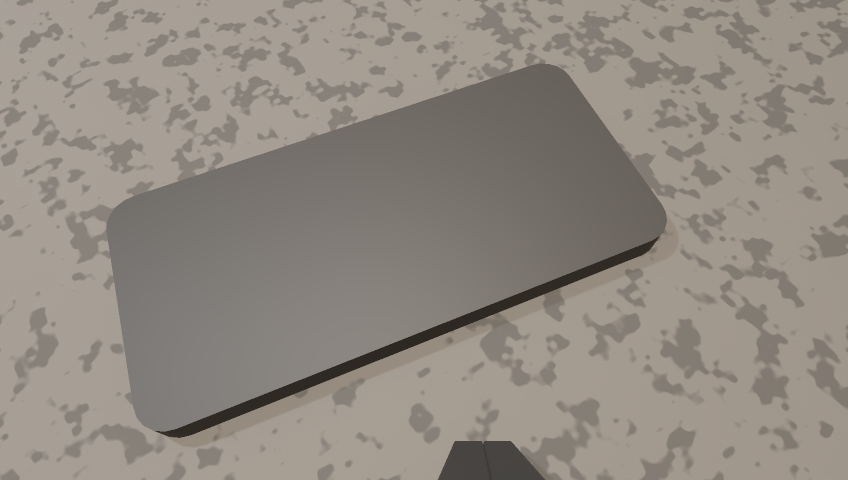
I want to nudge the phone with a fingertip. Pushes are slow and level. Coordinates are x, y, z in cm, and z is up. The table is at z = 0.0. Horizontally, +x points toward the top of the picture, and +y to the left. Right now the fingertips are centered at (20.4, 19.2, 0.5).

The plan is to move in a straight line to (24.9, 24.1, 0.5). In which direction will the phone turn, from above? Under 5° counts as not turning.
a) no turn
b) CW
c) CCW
b
